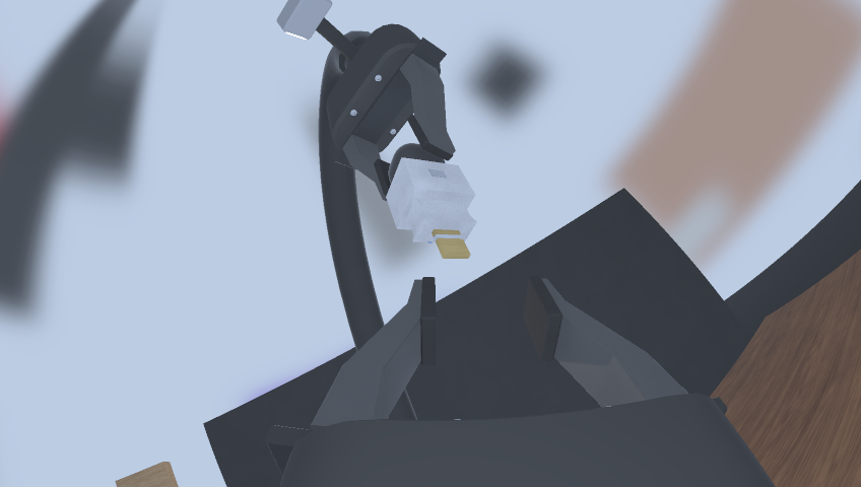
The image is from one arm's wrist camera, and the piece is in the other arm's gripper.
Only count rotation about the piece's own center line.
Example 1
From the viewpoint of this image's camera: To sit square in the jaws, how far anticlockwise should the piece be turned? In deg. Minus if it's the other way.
-17
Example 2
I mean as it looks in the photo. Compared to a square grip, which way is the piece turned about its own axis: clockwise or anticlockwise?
anticlockwise
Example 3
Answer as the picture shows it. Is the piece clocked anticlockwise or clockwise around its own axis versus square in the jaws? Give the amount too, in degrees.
anticlockwise, 17°
